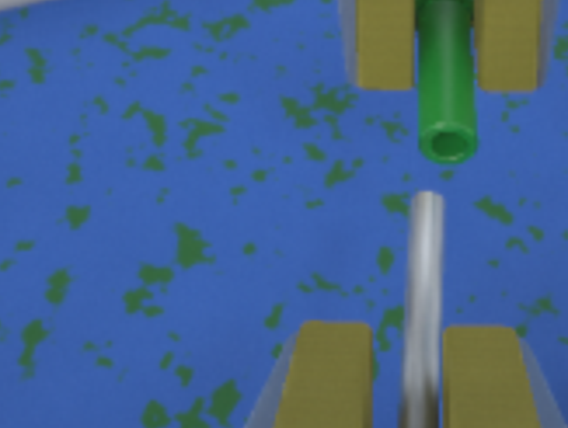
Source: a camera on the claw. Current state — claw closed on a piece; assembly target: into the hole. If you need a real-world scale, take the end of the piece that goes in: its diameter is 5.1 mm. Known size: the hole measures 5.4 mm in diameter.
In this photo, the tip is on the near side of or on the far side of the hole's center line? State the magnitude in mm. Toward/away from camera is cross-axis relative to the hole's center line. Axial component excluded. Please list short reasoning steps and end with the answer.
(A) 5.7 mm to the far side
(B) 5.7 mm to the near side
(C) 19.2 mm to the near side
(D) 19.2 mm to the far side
Tip at [427, 203], hole at [448, 146]
Gap along the axis ≈ 5.8 mm
Pushed straight in, it lands at [427, 172]
Its miss has a component of 26.5 px to the far side
Scale that way ≈ 4.64 px/mm
Offset = 26.5 / 4.64 = 5.7 mm
So: A
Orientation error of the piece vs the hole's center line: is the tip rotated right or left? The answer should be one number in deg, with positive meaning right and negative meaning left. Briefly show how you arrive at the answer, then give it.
Tip at [427, 203]
30 mm back along its center line: [419, 396]
If it were straight, that would be at [430, 398]
The difference has a component of 11.0 px left
At about 8.12 px/mm, that's 11.0 / 8.12 = 1.4 mm
Its back end leans asin(1.4 / 30) = 3° that way, so its tip points right
So: 3
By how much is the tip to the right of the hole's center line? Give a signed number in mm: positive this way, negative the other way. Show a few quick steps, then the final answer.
Tip at [427, 203], hole at [448, 146]
Gap along the axis ≈ 5.8 mm
Pushed straight in, it lands at [427, 172]
Its miss has a component of 21.3 px left
Scale that way ≈ 6.68 px/mm
Offset = 21.3 / 6.68 = 3.2 mm
So: -3.2
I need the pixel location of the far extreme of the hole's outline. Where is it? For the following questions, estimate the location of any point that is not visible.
[448, 158]
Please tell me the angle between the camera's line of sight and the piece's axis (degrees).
50
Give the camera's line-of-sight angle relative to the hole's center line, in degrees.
47
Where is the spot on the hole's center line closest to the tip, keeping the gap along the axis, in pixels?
[449, 176]
